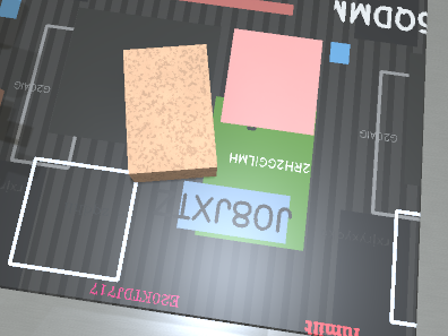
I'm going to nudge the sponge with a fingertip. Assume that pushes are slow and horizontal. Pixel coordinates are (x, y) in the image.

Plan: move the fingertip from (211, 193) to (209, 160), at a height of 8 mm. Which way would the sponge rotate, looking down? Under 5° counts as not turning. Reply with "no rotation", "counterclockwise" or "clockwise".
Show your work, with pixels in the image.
In the image, it goes mostly up.
The center of mass is at (170, 113).
The push's line passes right of the center of mass.
Pushing up, right of the center of mass, turns it counterclockwise.
Answer: counterclockwise
